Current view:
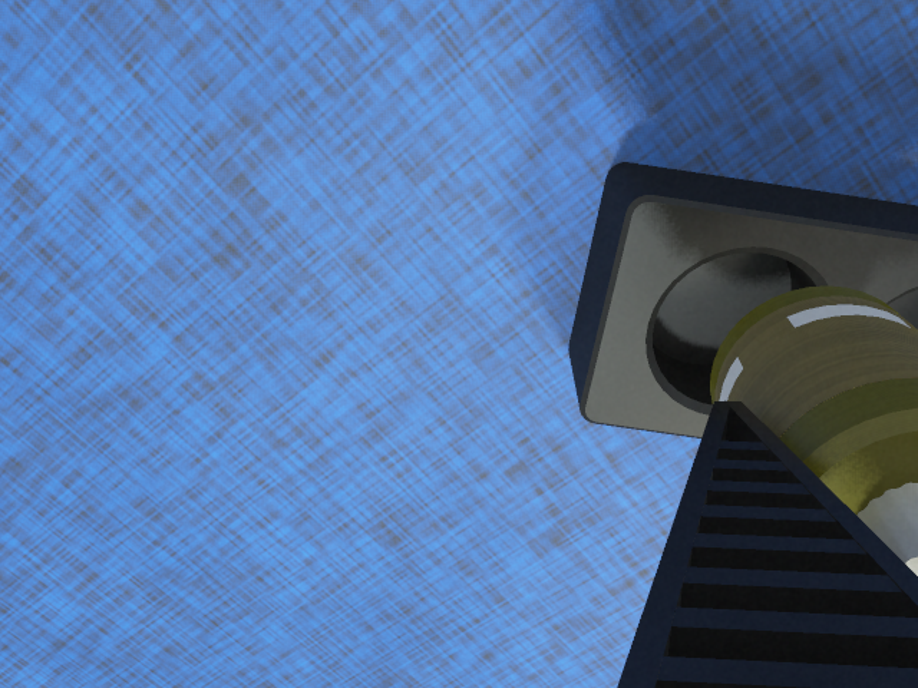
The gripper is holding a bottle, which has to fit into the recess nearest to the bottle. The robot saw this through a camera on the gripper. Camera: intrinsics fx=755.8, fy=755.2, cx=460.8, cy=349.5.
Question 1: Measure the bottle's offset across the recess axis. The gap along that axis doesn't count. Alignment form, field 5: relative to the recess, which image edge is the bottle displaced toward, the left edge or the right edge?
Right edge
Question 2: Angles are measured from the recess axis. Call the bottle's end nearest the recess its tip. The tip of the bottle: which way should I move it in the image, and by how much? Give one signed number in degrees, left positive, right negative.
5°
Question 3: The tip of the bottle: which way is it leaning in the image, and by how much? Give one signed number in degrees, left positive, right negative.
-5°
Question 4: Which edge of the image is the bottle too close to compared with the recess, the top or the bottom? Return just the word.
top
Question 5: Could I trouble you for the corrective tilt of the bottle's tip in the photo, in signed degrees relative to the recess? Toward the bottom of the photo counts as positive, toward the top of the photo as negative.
-2°
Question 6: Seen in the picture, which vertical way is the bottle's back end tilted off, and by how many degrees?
Up, 2°
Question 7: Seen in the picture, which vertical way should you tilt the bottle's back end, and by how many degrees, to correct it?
Down, 2°
